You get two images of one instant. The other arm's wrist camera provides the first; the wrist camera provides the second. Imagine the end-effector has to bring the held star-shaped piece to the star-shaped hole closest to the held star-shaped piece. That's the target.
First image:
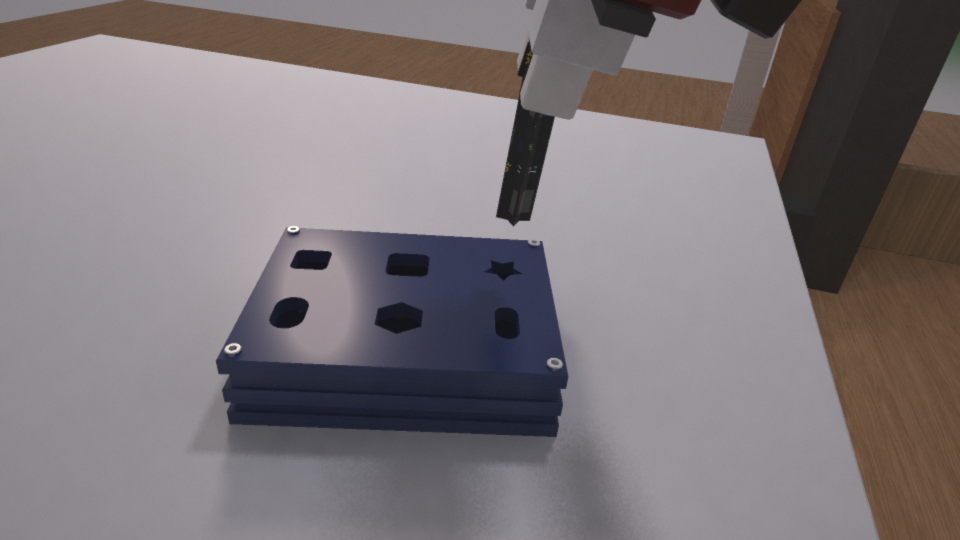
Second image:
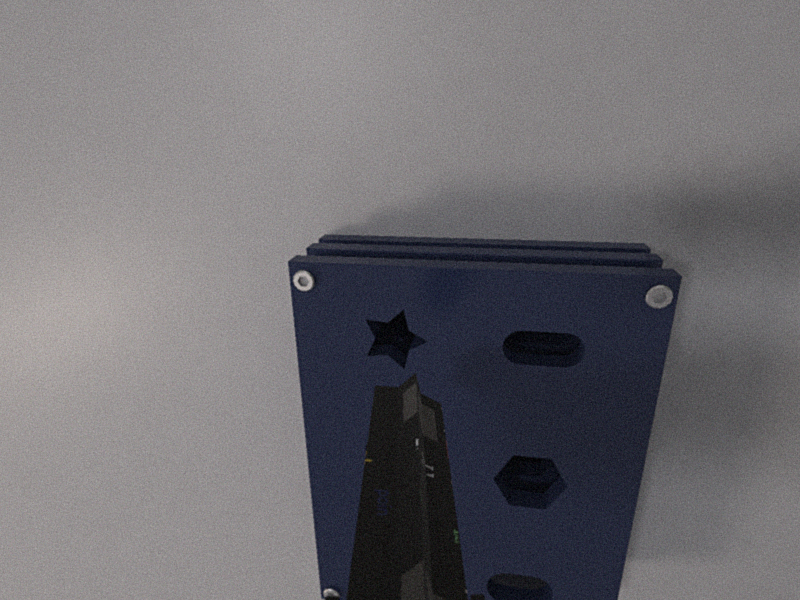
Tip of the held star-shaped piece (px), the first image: (512, 215)
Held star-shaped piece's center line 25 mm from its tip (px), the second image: (404, 468)
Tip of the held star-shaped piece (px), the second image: (405, 404)
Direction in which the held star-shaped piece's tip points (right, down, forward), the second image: [0.01, -0.29, 0.96]
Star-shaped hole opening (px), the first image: (502, 269)
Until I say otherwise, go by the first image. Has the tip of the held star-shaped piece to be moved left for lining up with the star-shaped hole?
Yes
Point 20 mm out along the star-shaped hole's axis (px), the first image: (506, 236)
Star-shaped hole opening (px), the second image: (393, 339)
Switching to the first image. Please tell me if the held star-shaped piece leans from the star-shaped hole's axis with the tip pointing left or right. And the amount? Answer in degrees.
5 deg left
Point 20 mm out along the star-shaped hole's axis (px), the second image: (380, 370)
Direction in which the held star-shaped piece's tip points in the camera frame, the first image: [-0.13, 0.74, 0.66]
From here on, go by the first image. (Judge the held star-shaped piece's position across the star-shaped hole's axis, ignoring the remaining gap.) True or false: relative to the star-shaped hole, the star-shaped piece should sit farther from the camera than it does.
True
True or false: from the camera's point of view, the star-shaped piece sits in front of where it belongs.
True
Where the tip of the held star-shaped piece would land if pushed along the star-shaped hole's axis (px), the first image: (505, 280)
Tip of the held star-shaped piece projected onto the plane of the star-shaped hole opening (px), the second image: (425, 338)
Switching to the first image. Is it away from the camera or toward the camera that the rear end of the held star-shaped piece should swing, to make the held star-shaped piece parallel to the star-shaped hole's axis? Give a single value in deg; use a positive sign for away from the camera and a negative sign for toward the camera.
9
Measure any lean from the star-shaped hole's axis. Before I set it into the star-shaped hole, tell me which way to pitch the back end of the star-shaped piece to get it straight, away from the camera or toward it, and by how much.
Away from the camera by 9°
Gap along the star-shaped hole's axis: 37.3 mm
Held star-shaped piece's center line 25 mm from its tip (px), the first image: (522, 171)
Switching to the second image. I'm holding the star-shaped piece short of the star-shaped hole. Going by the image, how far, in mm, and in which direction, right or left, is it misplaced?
9.1 mm, right
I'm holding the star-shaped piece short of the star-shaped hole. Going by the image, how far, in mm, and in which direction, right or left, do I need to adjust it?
9.1 mm, left
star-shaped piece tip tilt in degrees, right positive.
-8
